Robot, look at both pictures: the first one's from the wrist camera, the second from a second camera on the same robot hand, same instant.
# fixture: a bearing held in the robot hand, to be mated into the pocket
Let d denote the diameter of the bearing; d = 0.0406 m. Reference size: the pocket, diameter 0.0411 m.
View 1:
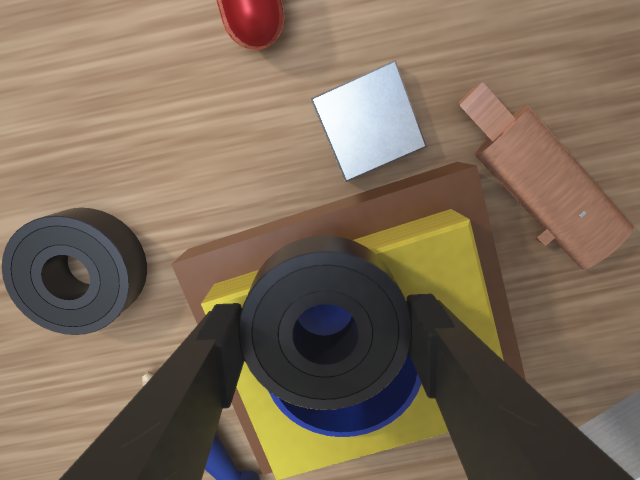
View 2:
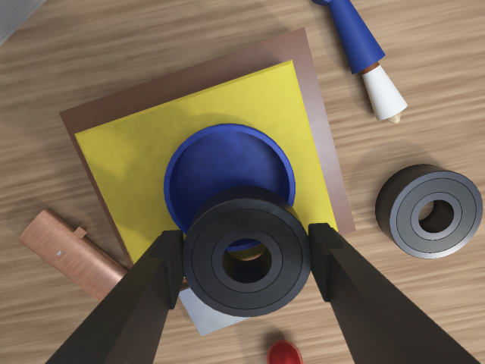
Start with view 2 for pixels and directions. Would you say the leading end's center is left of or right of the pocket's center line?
right

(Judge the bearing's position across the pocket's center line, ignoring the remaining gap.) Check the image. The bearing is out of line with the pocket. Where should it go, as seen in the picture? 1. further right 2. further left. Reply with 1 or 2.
2

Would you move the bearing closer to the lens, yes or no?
Yes

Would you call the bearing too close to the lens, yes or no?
No
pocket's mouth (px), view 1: [344, 369]
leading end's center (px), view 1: [324, 309]
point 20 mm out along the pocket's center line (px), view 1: [350, 416]
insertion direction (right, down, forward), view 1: [-0.01, -0.25, 0.97]
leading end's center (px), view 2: [246, 240]
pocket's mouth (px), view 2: [229, 191]
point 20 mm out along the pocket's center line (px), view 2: [227, 211]
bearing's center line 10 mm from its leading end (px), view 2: [246, 253]
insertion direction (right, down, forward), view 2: [-0.01, -0.25, 0.97]
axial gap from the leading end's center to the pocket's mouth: 0 mm
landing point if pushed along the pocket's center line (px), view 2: [246, 240]
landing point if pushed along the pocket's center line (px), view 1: [324, 308]

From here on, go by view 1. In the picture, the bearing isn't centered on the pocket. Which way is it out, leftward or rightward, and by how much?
Leftward, 4 mm

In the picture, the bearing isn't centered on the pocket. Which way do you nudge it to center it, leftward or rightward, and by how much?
Rightward, 4 mm

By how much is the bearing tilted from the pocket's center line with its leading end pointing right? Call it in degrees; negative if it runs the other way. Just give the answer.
0
